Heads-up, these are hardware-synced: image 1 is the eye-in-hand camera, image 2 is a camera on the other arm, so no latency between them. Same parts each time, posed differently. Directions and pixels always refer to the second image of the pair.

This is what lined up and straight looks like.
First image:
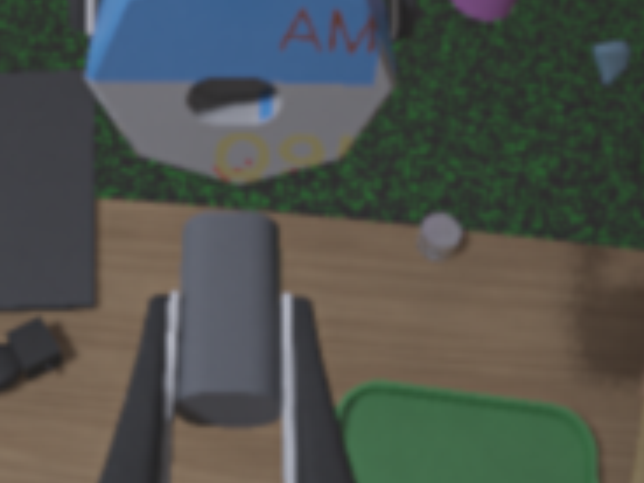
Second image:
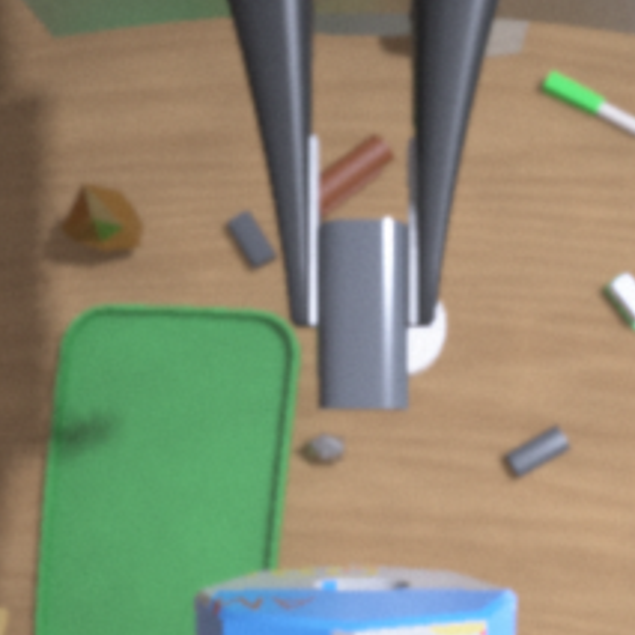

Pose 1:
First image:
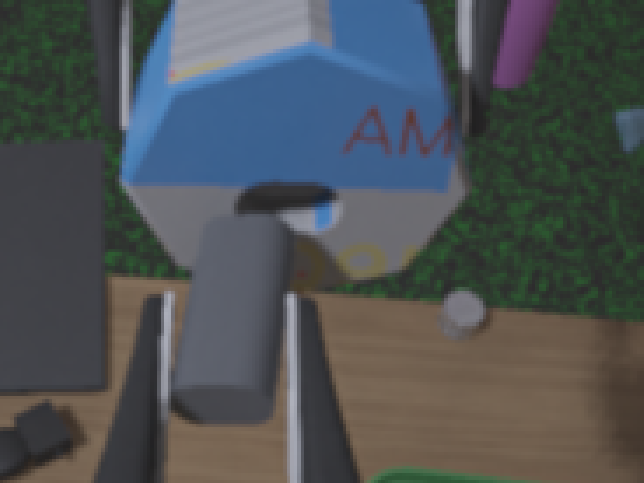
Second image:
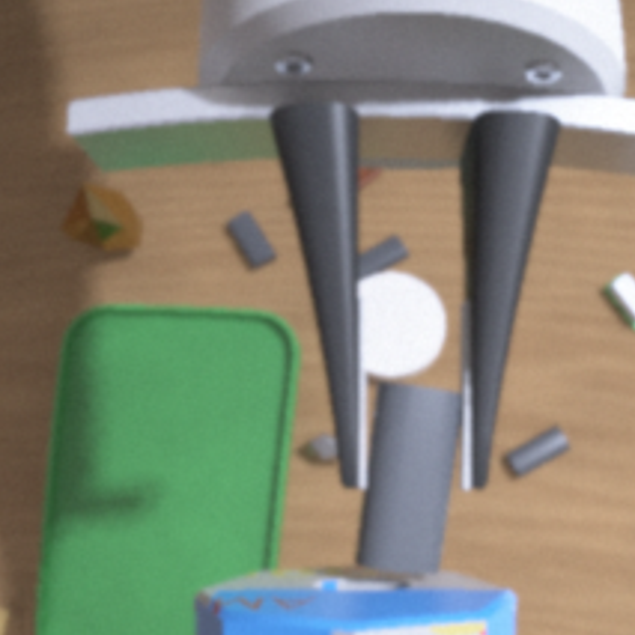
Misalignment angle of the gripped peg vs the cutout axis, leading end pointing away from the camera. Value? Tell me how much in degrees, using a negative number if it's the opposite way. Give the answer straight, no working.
0
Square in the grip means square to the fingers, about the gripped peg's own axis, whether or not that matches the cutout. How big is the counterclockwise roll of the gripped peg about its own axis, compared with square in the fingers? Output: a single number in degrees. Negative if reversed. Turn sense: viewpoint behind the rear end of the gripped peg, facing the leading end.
12
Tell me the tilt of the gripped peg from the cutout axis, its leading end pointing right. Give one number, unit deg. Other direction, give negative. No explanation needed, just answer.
-7
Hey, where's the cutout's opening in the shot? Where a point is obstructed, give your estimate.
(362, 584)

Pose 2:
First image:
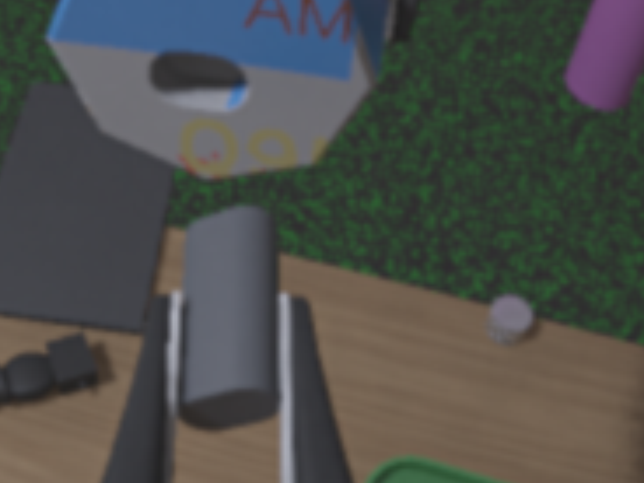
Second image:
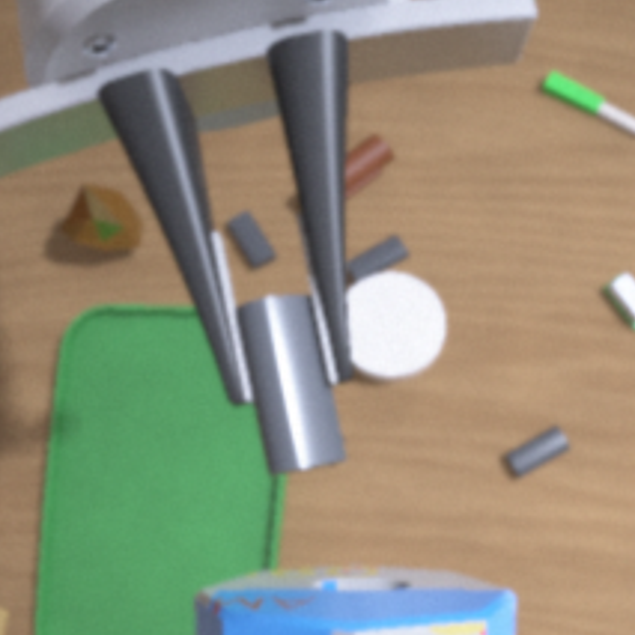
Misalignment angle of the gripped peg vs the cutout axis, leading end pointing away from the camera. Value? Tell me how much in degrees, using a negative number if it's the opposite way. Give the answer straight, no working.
-4
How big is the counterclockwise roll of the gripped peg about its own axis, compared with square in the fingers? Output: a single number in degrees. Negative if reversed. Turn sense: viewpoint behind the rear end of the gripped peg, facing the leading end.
29
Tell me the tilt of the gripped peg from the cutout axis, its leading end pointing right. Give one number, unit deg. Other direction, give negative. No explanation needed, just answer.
11
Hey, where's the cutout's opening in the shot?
(362, 584)

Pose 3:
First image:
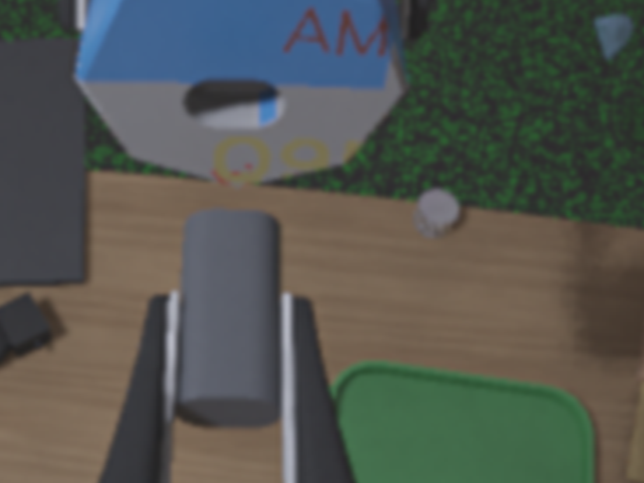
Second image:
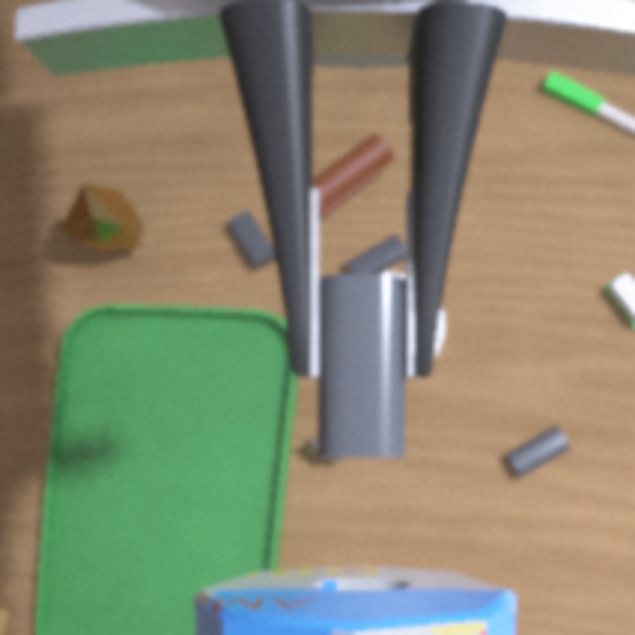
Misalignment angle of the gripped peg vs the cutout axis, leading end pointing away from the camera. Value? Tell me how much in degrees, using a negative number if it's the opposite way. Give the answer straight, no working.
-1
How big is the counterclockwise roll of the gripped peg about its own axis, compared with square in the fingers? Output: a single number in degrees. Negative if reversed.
0
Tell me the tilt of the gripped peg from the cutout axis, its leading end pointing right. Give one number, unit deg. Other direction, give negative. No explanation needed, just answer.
0
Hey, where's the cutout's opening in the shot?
(362, 584)

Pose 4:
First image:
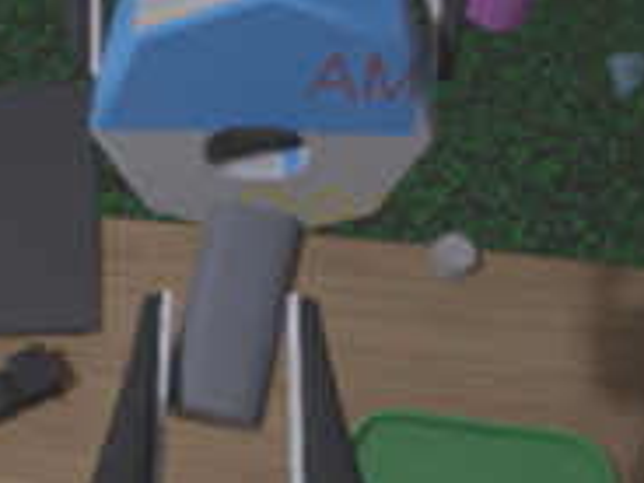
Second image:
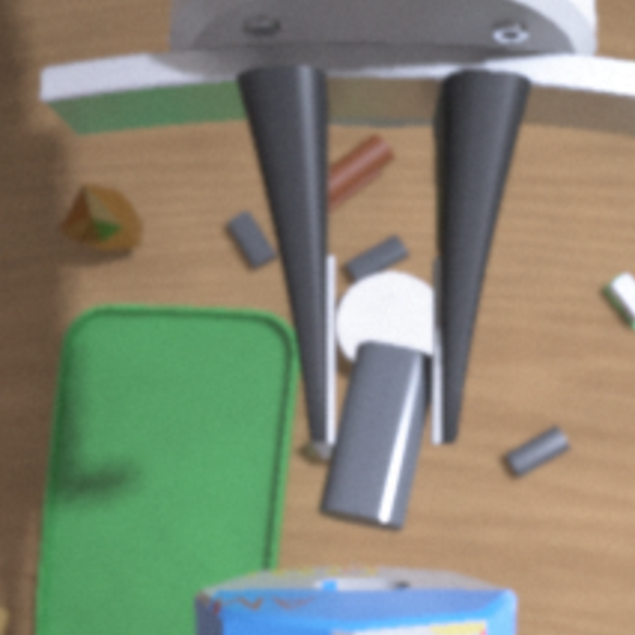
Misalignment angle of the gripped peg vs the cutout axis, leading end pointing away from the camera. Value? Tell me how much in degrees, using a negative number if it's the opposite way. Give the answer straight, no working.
-17
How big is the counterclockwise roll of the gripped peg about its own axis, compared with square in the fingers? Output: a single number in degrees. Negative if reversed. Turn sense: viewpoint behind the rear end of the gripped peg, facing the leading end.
0
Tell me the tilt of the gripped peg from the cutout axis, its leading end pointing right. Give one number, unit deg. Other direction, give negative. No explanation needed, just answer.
-12
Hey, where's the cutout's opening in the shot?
(362, 584)

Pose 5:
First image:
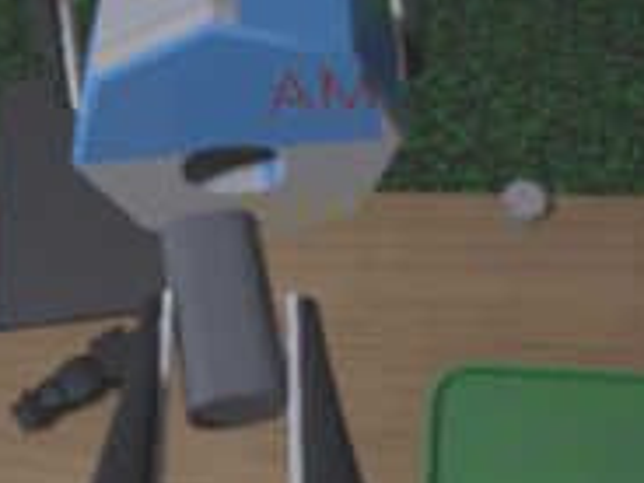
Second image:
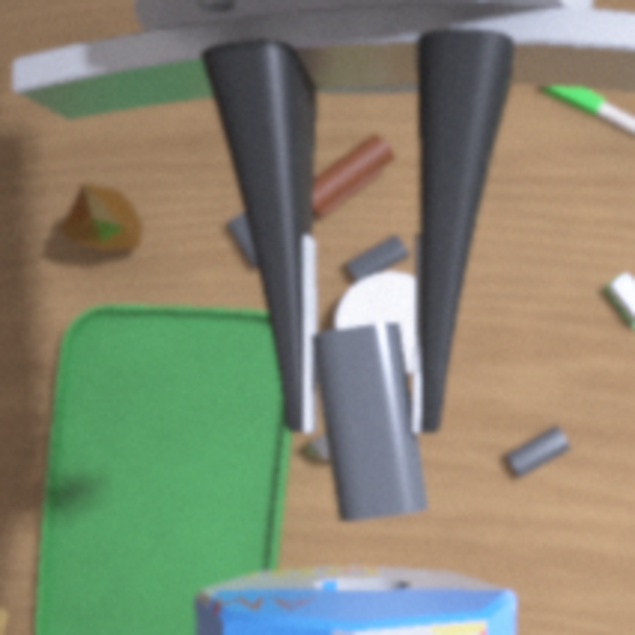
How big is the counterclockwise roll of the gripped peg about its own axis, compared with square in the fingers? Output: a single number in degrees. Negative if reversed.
4
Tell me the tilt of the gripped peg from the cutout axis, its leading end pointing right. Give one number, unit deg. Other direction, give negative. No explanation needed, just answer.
9
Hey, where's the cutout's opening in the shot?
(362, 584)
